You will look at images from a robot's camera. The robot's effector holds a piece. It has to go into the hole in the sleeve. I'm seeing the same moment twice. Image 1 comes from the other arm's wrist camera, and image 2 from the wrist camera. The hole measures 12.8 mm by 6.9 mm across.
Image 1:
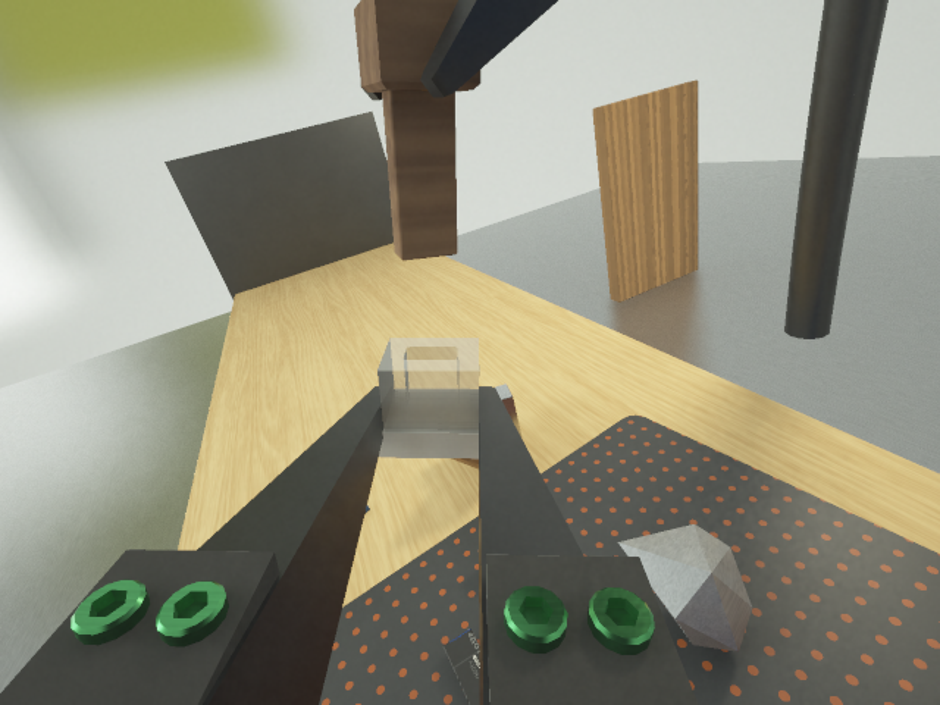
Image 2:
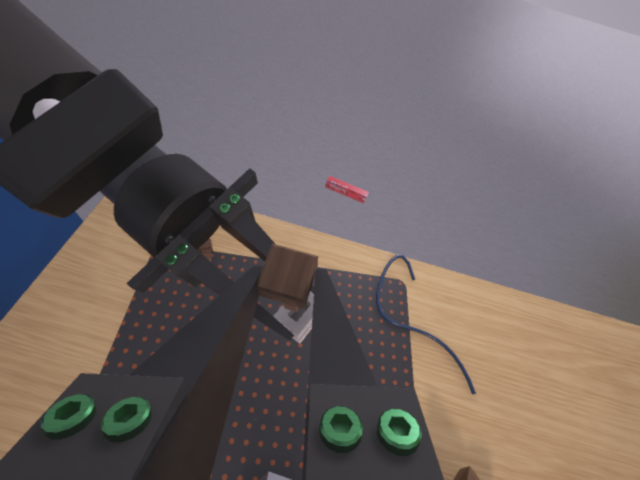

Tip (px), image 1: (426, 254)
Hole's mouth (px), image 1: (431, 353)
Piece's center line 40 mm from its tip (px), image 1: (415, 22)
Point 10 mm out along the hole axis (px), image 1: (429, 314)
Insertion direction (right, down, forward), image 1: [0.01, 0.88, 0.47]
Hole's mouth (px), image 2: (299, 309)
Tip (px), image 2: (294, 297)
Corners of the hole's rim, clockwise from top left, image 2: (301, 296), (311, 304), (296, 322), (286, 314)
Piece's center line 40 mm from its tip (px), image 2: (287, 274)
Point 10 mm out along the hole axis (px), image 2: (298, 305)
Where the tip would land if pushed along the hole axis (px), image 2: (296, 307)
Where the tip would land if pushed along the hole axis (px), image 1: (430, 356)
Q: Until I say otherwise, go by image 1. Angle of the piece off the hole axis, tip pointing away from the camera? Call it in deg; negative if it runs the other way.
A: 0
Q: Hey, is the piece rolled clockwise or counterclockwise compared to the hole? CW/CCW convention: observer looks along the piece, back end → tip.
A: Counterclockwise
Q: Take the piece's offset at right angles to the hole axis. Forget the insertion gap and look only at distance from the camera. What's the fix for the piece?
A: Move it away from the camera.
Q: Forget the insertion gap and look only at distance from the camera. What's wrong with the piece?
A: Too close to the camera.
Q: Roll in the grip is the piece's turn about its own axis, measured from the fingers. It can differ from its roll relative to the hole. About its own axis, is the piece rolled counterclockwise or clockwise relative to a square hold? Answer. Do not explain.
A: Clockwise
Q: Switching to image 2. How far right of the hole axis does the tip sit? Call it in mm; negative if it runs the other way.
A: -1
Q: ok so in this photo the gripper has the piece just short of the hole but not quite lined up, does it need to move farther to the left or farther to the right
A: farther to the right
